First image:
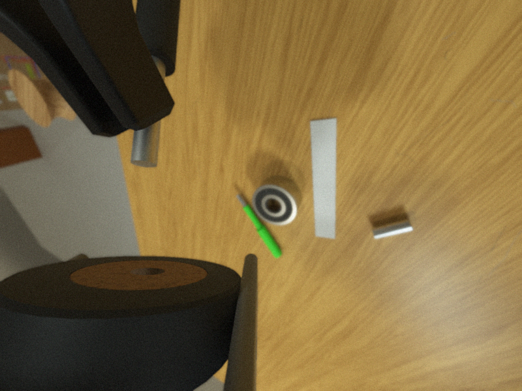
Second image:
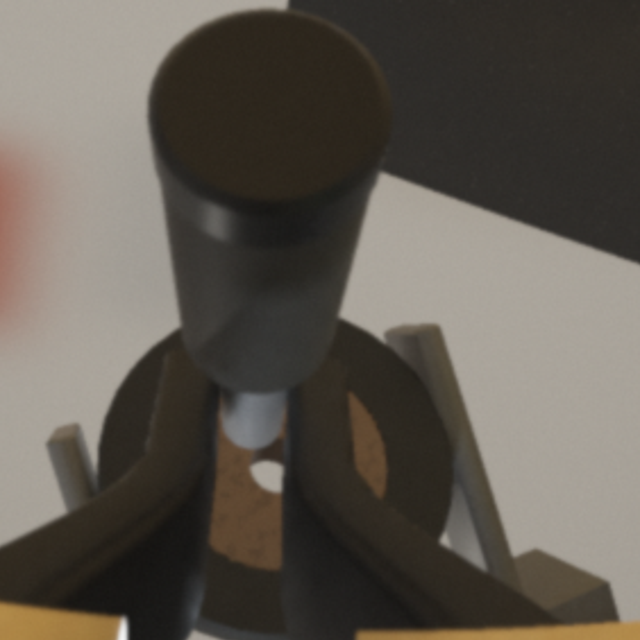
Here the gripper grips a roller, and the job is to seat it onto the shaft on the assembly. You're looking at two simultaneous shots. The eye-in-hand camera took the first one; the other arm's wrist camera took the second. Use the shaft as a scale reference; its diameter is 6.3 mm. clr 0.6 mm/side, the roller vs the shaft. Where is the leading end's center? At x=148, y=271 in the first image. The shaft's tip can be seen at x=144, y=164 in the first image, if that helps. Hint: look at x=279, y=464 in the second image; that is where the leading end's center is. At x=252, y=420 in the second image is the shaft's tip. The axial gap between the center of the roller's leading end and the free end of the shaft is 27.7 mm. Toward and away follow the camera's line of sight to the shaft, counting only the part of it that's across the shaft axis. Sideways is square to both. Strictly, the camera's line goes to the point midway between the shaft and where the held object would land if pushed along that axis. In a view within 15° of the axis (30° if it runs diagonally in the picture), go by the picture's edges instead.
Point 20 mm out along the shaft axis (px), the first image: x=136, y=239
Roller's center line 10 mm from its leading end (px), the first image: x=140, y=314
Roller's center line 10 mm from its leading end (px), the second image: x=270, y=481
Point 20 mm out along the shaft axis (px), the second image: x=250, y=458
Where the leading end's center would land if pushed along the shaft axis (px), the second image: x=289, y=413
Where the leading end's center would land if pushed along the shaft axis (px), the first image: x=157, y=163
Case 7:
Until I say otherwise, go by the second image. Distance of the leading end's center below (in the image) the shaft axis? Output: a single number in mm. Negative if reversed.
-0.8
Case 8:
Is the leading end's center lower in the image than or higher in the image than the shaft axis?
Higher
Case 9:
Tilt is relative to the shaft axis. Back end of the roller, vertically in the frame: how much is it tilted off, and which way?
2°, down
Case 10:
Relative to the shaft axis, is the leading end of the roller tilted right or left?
Right
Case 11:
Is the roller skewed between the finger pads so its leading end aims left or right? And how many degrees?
Right, 5 degrees
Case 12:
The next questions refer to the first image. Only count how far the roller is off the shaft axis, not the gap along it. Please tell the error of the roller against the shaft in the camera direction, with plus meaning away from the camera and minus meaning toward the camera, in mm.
-2.4 mm
